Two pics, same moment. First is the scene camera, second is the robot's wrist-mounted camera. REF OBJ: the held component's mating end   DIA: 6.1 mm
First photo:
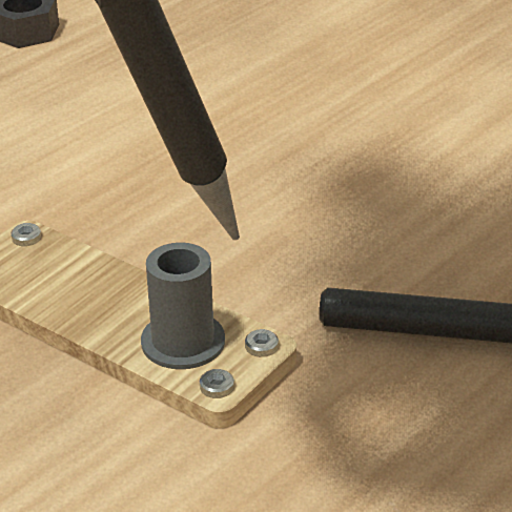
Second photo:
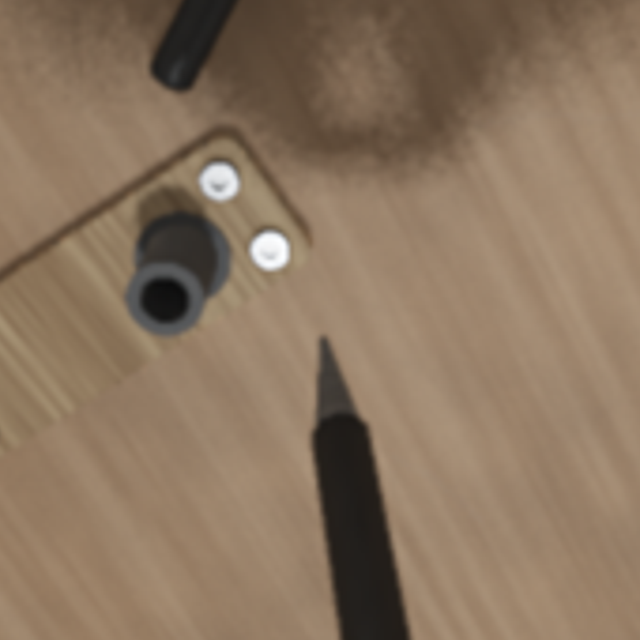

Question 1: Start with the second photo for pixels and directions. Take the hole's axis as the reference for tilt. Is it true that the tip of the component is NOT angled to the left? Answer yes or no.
no

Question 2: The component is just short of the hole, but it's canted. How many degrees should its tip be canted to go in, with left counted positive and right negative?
-13.8°

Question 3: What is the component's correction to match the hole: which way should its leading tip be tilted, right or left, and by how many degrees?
Right, 13.8 degrees

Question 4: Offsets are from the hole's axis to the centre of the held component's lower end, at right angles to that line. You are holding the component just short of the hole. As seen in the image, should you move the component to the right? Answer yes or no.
No

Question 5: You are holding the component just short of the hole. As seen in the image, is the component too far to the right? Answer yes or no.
Yes

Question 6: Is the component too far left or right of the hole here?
right

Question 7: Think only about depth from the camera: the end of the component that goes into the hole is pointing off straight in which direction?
Toward the camera

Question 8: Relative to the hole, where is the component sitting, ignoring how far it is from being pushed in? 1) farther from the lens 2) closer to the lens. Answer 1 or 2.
2

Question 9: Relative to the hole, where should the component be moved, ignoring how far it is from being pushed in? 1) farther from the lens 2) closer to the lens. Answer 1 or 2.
1

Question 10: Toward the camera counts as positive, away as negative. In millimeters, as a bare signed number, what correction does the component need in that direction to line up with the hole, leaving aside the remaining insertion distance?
-9
